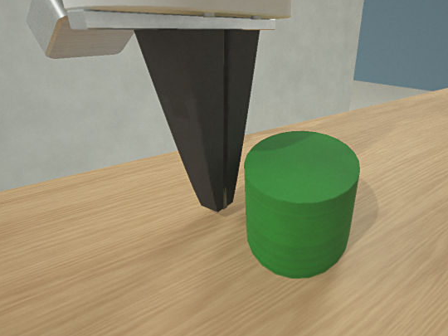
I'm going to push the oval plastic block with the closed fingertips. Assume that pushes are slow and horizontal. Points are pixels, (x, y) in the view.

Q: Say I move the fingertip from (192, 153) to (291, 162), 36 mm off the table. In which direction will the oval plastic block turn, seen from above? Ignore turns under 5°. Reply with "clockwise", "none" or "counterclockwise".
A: clockwise
